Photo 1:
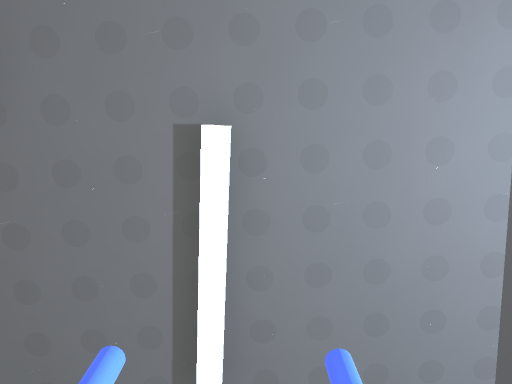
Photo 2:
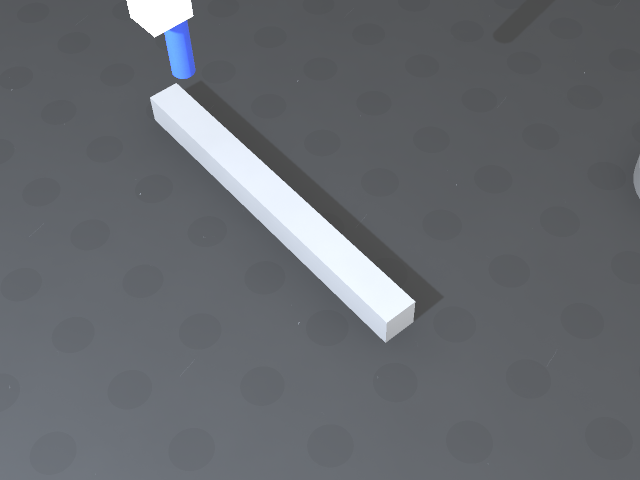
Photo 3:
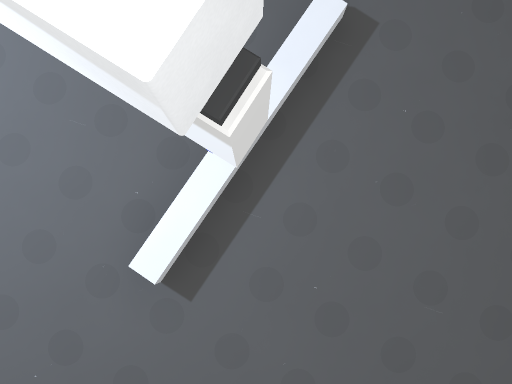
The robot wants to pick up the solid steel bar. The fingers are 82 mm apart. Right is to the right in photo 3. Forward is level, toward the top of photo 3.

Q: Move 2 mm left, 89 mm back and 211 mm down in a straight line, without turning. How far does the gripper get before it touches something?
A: About 220 mm
